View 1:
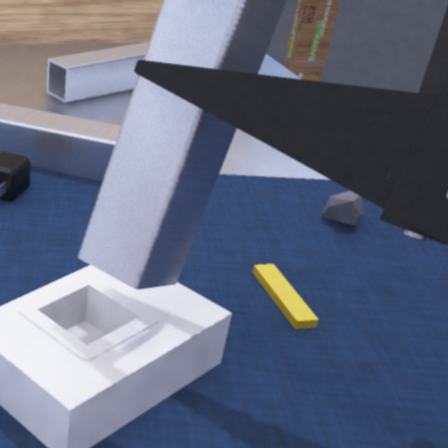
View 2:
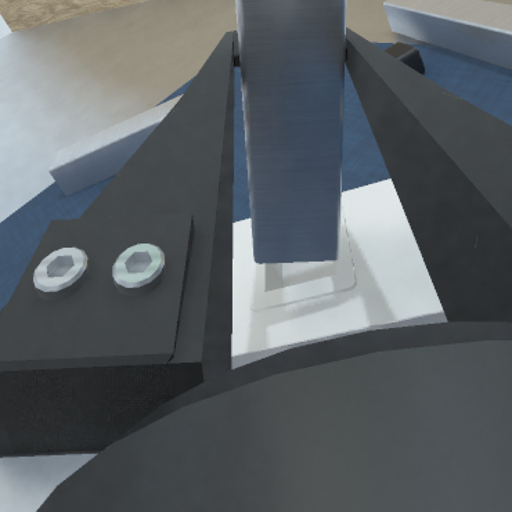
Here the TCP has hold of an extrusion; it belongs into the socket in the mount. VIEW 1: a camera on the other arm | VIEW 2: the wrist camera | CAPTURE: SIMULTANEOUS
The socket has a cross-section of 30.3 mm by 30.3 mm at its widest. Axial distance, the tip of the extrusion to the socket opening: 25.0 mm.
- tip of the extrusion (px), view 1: [127, 270]
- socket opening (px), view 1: [87, 313]
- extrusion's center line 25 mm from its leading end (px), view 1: [148, 210]
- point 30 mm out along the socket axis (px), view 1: [93, 251]
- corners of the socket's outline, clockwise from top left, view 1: [36, 309], [88, 284], [140, 316], [87, 345]
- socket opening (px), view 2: [298, 250]
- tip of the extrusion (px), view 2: [292, 228]
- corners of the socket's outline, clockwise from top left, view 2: [266, 231], [328, 214], [337, 274], [264, 292]
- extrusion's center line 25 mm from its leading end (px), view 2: [291, 174]
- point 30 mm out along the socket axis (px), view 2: [271, 198]
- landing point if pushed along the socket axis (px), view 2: [315, 273]
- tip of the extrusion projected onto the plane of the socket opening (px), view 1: [121, 321]
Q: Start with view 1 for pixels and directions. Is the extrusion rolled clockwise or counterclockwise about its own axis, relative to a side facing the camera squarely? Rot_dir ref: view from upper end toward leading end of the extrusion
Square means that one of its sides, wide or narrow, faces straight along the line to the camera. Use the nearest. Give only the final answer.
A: clockwise
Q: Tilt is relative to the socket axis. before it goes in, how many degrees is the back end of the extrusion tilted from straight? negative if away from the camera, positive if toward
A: -16°
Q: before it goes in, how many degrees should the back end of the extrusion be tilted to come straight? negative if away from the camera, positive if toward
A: +16°
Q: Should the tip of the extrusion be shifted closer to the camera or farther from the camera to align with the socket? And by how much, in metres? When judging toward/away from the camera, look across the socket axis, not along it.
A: 0.0033 m farther
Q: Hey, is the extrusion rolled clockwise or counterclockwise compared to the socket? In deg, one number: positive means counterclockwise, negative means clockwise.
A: +4
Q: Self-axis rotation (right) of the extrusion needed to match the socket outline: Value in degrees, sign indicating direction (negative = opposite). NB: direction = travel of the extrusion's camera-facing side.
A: -4
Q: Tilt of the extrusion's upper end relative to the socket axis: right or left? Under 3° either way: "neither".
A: right
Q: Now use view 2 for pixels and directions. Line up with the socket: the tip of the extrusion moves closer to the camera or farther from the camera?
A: farther
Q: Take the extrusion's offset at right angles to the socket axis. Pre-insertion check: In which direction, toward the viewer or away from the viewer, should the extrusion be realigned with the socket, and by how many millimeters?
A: Away from the viewer, 14.0 mm
